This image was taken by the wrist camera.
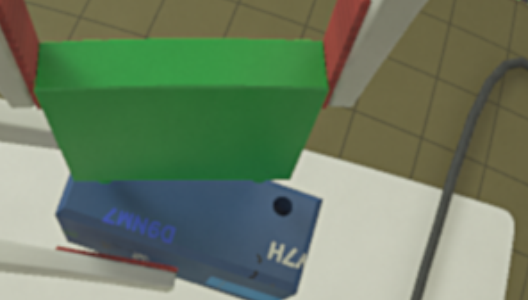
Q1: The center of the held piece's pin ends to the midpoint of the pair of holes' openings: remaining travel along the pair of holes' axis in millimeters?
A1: 3.8 mm
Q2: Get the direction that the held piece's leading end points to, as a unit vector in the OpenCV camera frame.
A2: [0.01, 0.22, 0.97]
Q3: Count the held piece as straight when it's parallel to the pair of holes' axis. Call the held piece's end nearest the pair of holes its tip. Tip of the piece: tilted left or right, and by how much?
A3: Right by 6°
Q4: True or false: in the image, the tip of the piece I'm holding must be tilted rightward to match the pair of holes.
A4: False
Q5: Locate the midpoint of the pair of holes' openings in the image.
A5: (212, 182)
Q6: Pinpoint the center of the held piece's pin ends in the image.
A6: (182, 174)
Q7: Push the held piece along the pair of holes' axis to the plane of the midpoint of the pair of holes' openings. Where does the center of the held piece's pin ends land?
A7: (180, 178)
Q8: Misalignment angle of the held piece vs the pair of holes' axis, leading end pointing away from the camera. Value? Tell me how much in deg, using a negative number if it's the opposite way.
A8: -2
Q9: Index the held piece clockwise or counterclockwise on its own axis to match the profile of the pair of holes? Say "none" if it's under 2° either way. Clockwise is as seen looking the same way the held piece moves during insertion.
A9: clockwise
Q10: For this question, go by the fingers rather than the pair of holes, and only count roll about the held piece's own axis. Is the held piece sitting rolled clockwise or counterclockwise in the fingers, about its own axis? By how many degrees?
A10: 0°
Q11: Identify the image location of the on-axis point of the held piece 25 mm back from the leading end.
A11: (181, 135)
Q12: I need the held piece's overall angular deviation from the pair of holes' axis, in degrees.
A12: 6
